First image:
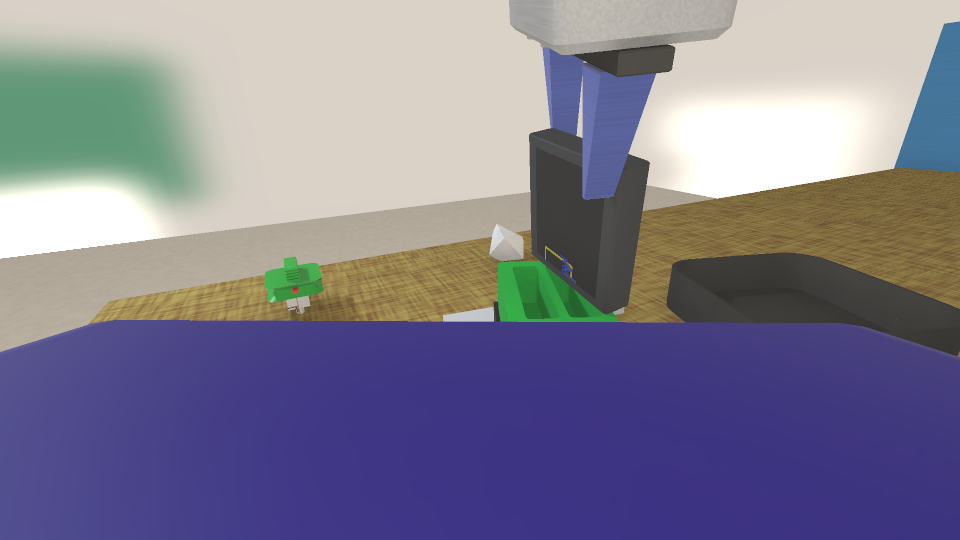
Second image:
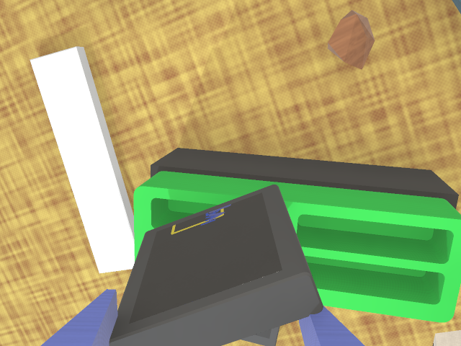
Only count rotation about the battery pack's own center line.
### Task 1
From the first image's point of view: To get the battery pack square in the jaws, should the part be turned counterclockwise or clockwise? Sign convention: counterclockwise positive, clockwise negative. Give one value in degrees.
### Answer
-24.0
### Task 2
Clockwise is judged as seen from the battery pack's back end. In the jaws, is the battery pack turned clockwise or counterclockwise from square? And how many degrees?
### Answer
counterclockwise, 24.0°
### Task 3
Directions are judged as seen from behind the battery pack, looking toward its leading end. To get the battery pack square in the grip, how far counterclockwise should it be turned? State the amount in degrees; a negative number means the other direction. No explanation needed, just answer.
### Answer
-24.0
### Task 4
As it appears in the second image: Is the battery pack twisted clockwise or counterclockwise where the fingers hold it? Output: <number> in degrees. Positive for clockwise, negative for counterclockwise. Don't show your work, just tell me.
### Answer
-24.0
